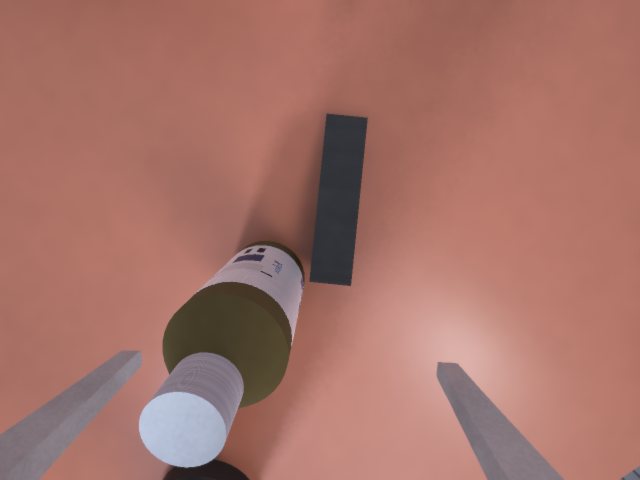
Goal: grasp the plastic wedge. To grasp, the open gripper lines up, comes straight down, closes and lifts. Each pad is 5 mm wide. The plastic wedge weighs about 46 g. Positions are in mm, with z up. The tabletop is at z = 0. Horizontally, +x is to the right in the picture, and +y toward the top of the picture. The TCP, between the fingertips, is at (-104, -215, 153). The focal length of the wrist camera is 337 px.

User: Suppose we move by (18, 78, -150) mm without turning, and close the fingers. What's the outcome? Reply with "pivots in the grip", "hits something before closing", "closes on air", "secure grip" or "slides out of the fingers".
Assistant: secure grip

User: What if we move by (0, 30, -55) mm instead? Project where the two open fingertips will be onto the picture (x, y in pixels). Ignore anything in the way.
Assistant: (201, 224) and (402, 231)

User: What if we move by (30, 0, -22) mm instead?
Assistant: (257, 324) and (502, 333)

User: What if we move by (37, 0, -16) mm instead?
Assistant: (273, 332) and (532, 342)

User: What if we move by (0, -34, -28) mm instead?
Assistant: (189, 394) and (408, 403)
